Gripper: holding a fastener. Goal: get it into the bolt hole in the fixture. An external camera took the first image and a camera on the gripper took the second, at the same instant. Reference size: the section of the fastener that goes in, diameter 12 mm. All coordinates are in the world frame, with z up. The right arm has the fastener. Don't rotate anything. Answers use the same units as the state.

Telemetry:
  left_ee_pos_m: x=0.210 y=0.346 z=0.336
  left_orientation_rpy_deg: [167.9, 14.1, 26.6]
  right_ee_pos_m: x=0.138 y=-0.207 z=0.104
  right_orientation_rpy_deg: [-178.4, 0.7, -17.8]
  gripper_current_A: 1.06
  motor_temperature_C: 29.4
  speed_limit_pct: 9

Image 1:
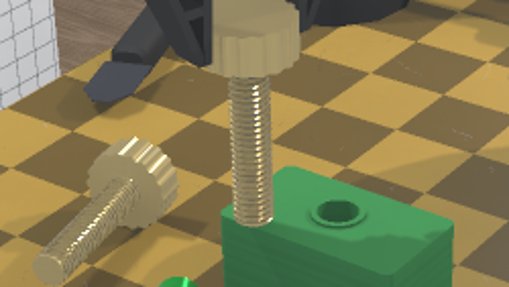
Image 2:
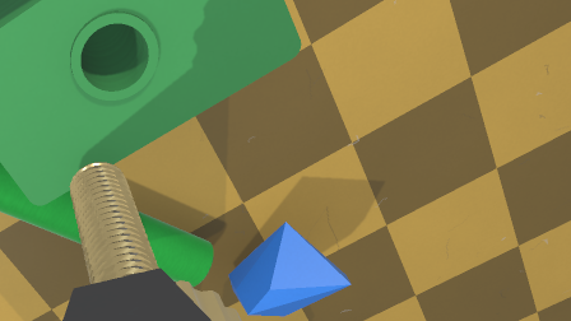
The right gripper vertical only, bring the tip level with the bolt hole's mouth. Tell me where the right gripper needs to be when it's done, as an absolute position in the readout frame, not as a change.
x=0.138 y=-0.207 z=0.101
